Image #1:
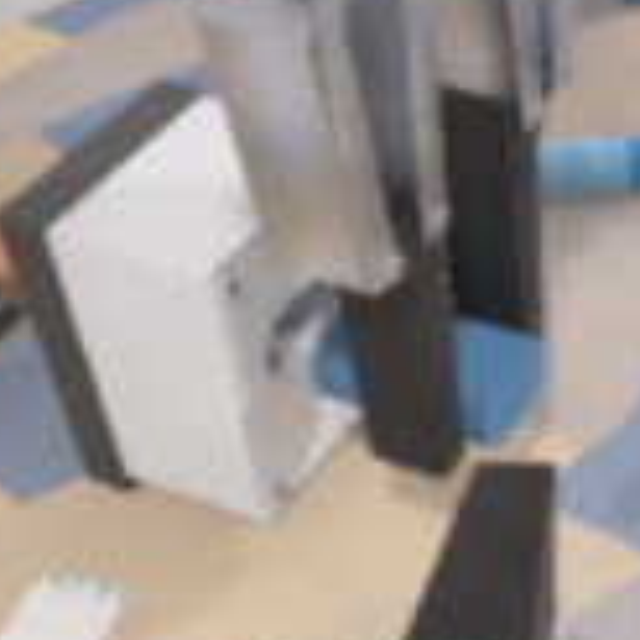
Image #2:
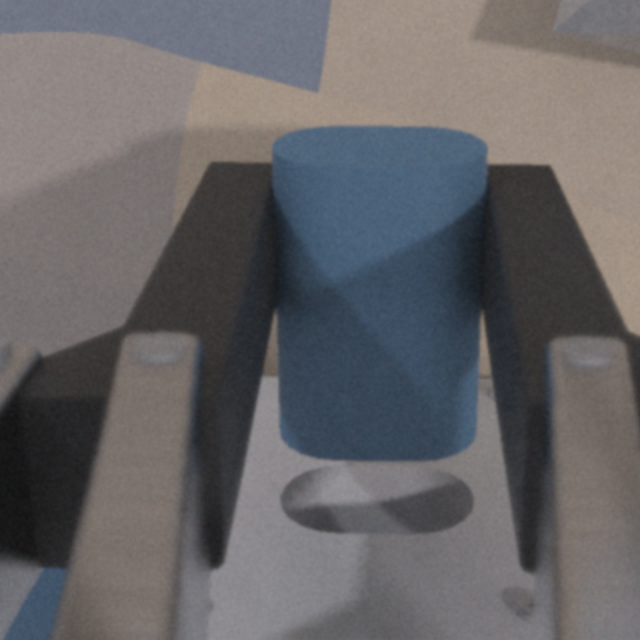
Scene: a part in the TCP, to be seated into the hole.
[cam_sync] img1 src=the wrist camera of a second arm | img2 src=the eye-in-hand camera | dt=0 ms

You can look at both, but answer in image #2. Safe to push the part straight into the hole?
Yes. It's lined up and straight, so slide it straight in.
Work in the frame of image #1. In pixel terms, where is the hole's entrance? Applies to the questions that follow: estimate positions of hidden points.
(302,329)
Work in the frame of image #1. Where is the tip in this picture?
(346,342)
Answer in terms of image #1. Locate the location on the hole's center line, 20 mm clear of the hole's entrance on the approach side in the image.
(385,354)
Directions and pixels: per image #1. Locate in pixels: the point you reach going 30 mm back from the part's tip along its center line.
(475,381)
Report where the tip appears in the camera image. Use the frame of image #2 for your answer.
(378,428)
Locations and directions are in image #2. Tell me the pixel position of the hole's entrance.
(377,498)
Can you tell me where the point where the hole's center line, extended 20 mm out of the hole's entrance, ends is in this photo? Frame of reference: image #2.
(377,366)
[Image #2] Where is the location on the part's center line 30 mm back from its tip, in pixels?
(379,215)
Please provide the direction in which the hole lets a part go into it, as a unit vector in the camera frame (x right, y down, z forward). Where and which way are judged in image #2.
[0.00, 0.92, 0.39]
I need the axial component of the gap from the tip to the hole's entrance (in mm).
10.7 mm
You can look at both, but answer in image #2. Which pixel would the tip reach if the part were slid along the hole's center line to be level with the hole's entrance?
(377,498)
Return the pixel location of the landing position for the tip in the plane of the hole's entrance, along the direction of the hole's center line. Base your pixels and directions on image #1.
(302,329)
